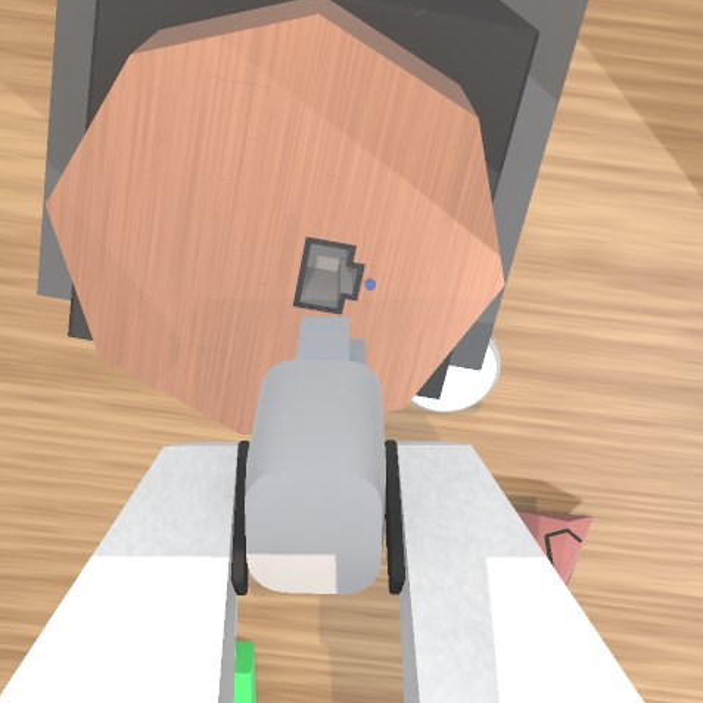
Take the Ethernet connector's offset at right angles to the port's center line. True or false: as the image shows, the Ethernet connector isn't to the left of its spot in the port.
True

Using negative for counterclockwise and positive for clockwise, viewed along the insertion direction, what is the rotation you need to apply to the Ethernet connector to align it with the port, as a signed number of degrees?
+10°

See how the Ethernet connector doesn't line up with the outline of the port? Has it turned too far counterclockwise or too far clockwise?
counterclockwise

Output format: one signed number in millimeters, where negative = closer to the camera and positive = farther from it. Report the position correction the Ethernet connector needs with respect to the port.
5.1

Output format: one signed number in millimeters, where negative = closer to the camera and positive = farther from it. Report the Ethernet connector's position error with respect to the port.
-5.1

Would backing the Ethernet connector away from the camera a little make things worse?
No

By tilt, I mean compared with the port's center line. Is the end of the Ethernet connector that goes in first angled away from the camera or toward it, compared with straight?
away
